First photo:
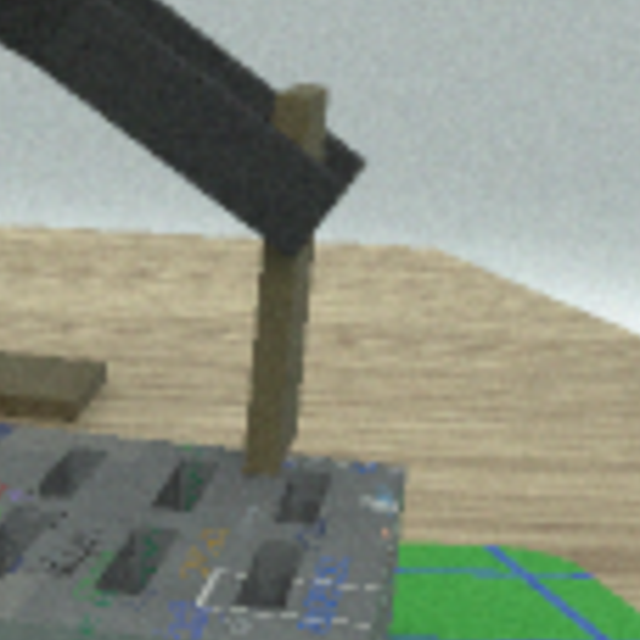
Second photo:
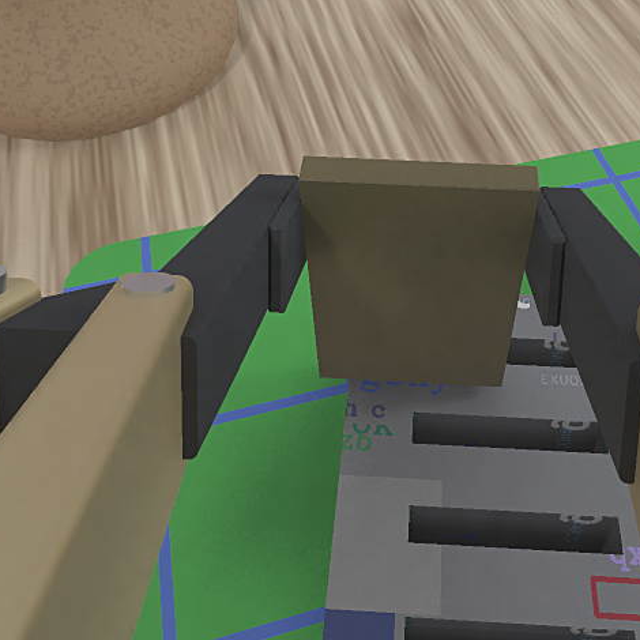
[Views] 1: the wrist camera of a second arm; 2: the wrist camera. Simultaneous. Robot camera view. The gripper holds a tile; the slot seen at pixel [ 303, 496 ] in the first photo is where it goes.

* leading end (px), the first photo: (270, 453)
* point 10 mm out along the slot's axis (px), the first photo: (310, 423)
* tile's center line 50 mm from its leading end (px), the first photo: (302, 94)
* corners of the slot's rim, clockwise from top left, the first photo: (293, 470), (333, 474), (314, 525), (270, 521)
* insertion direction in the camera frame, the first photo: [-0.08, 0.97, 0.21]
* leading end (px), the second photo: (410, 371)
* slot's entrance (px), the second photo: (505, 350)
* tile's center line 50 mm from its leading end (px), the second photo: (419, 175)
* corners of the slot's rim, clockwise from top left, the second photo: (416, 332), (593, 341), (596, 369), (415, 359)
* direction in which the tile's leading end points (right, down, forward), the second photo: [-0.01, 0.73, 0.69]
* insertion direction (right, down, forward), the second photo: [-0.01, 0.73, 0.69]
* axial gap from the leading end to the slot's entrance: 2 mm
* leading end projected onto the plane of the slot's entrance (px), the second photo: (410, 376)
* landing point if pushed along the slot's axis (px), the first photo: (269, 466)
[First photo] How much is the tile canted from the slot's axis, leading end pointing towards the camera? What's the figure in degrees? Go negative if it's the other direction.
0.0
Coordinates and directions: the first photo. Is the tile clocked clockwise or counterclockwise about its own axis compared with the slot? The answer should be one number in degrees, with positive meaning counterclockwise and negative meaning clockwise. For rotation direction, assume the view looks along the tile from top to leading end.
0.0
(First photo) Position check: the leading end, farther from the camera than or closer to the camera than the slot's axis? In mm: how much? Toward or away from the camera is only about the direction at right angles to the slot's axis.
farther, 17 mm
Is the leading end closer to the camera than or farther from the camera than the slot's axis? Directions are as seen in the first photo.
farther
